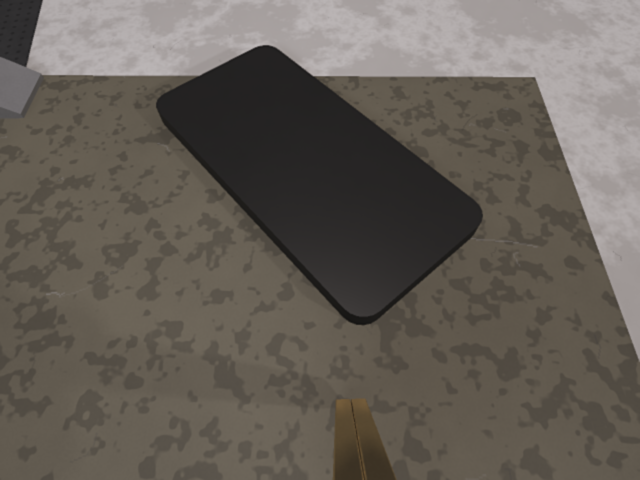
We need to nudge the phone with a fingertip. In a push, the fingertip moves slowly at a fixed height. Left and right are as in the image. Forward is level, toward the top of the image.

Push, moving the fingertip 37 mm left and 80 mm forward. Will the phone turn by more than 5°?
No.
